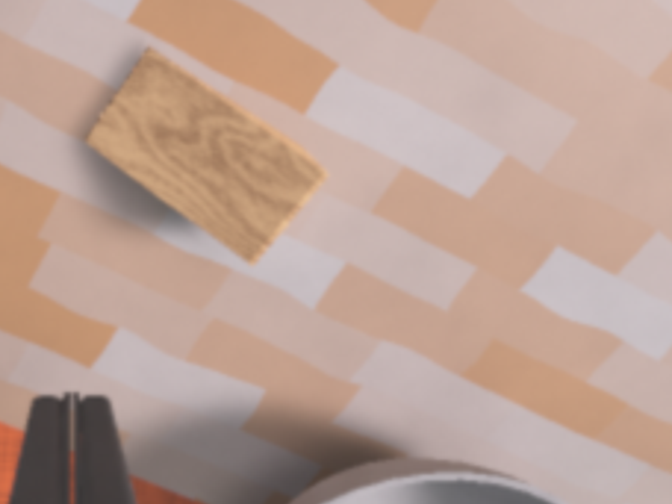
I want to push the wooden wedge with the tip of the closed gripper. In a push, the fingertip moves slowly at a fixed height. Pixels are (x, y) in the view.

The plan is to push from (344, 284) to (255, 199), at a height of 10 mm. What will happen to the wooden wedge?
It slides along with almost no turn.
